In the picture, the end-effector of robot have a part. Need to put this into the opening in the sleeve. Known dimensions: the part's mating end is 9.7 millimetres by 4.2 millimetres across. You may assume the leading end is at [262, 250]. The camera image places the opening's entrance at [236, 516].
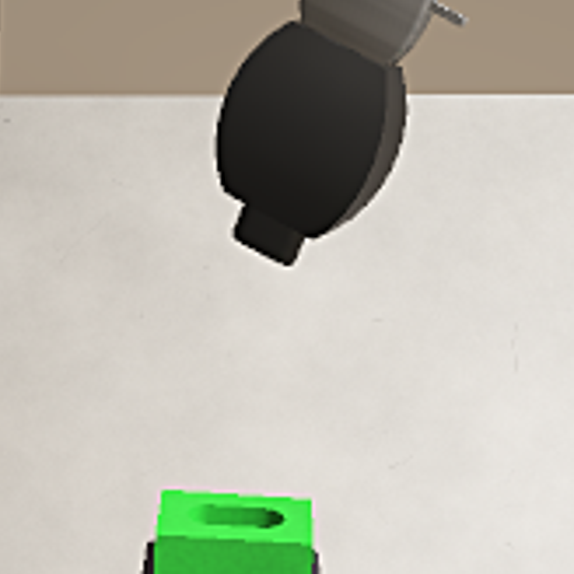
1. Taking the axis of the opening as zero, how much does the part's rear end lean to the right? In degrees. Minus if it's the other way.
18
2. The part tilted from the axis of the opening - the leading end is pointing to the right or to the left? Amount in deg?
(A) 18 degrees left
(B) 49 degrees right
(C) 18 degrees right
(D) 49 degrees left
A
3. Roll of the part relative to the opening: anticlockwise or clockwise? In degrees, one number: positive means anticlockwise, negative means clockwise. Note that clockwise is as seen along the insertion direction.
-22
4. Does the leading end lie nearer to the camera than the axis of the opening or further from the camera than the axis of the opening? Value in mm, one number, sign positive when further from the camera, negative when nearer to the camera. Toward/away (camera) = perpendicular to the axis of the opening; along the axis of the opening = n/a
57.0
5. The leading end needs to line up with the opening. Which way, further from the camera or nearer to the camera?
Nearer
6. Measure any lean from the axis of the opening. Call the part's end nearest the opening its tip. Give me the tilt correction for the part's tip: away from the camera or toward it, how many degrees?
Toward the camera, 3°
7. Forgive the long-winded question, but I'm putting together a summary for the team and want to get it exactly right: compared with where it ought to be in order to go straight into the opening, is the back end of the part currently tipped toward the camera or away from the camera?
Toward
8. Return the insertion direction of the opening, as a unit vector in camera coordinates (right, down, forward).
[-0.10, 0.88, 0.46]
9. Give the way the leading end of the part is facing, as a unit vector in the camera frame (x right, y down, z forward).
[-0.40, 0.80, 0.45]
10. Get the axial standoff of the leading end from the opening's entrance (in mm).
12.5 mm
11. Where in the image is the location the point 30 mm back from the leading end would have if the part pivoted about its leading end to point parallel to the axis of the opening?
[278, 17]
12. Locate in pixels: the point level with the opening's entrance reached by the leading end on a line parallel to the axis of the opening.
[256, 337]
